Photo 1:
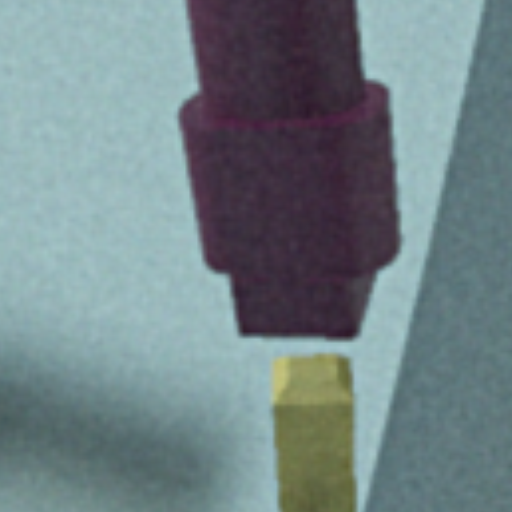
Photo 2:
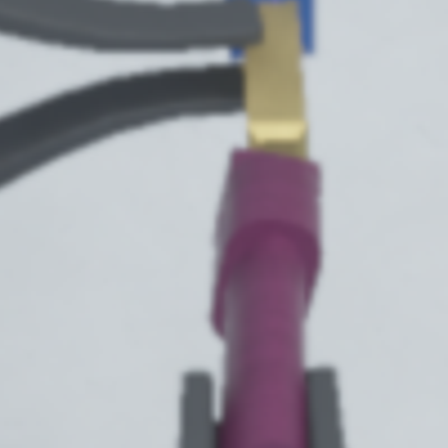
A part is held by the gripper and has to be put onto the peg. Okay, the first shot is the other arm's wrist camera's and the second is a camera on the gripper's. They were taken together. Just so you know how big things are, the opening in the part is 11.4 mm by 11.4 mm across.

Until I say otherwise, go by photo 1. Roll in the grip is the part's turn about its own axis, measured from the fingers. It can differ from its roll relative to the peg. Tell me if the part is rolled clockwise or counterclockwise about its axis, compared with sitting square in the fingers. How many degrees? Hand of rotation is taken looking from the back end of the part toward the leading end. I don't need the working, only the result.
Clockwise, 13°
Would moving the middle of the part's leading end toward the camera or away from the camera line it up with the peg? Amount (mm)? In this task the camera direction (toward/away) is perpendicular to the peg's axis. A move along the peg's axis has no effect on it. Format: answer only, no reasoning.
Away, 2 mm
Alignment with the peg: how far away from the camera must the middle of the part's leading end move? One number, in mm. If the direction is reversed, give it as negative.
2
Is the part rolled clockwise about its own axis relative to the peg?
Yes
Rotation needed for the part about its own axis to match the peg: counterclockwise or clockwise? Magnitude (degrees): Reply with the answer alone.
Counterclockwise, 13°
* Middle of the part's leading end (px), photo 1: [309, 306]
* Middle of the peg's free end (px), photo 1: [312, 368]
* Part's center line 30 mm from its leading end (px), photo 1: [280, 80]
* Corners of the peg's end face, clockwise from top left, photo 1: [286, 355], [336, 353], [338, 381], [286, 383]
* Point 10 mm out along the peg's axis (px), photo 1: [309, 302]
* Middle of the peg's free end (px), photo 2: [277, 155]
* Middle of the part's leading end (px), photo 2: [267, 191]
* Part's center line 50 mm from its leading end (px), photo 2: [262, 387]
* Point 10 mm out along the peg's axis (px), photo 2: [279, 189]
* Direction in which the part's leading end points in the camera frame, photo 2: [0.06, -0.41, 0.91]
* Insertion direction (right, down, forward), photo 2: [0.02, -0.47, 0.88]
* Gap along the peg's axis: 11 mm
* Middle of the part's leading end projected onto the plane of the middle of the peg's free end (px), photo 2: [266, 155]
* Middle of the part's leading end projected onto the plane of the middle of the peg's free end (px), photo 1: [312, 376]
